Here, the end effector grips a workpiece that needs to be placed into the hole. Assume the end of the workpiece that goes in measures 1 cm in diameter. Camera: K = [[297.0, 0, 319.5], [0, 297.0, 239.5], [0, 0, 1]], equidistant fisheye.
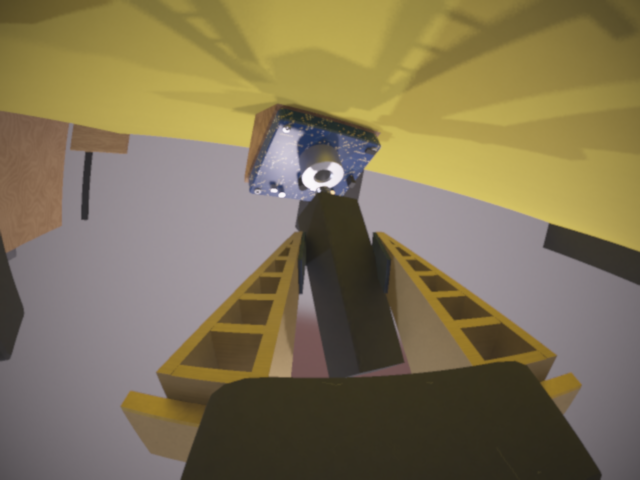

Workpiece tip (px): [322, 190]
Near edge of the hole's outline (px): [321, 171]
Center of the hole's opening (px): [323, 176]
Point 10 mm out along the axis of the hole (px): [326, 188]
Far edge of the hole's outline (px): [324, 181]
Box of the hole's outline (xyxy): [314, 170, 331, 182]
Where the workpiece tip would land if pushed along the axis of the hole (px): [318, 177]
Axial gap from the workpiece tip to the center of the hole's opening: 11 mm
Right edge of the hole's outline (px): [331, 174]
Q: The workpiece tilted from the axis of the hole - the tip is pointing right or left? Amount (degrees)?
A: 0°
